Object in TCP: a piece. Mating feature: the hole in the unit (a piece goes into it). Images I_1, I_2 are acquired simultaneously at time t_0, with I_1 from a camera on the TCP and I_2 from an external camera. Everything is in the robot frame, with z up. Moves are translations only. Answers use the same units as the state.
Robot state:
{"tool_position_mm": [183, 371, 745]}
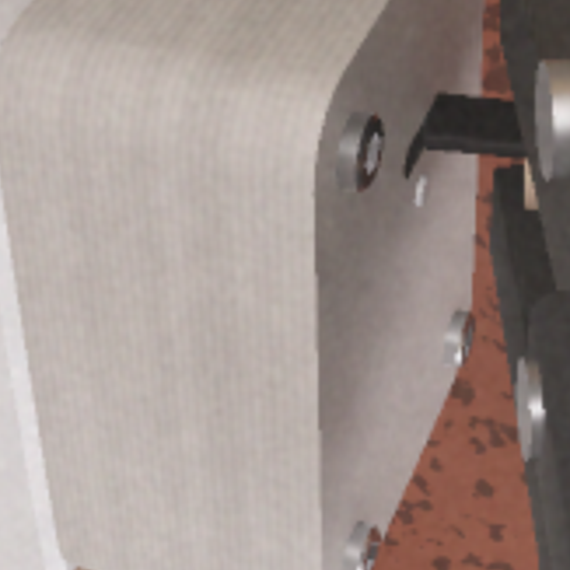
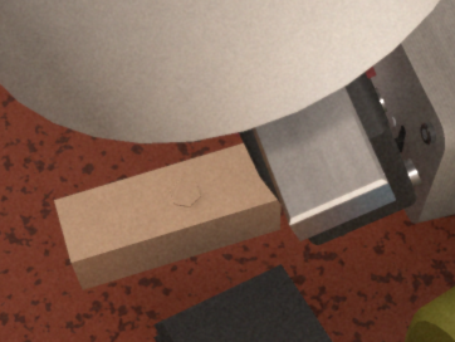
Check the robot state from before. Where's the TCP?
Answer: [183, 371, 745]
